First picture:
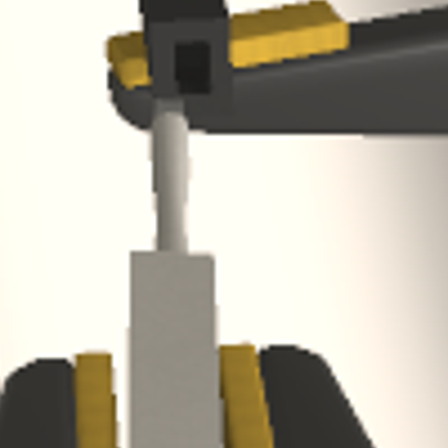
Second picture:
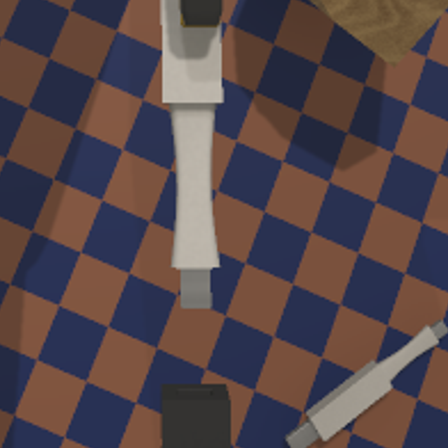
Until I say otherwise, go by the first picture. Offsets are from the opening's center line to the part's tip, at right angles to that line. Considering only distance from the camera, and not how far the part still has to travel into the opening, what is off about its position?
It is too close to the camera
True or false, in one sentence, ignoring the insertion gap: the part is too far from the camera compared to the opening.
False, it is not too far from the camera.
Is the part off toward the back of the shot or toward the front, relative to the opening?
Toward the front
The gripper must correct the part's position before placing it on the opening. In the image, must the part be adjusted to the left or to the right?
To the right
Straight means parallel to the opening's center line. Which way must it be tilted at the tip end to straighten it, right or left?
left
